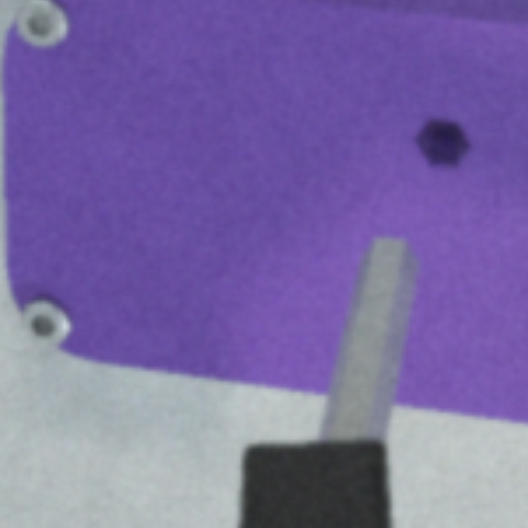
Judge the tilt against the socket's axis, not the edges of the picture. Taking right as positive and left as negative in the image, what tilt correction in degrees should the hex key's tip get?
2°
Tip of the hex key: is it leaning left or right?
Left.
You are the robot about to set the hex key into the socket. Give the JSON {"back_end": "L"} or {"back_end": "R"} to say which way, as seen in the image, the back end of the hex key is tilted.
{"back_end": "R"}
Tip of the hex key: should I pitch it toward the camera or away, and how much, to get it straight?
Away, 6°
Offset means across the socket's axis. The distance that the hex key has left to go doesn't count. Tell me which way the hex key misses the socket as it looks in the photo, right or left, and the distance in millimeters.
Left, 2.2 millimeters
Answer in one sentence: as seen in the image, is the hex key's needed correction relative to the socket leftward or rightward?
Its needed correction is rightward.
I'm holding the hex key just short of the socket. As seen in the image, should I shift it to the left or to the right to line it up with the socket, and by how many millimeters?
To the right, 2.2 mm
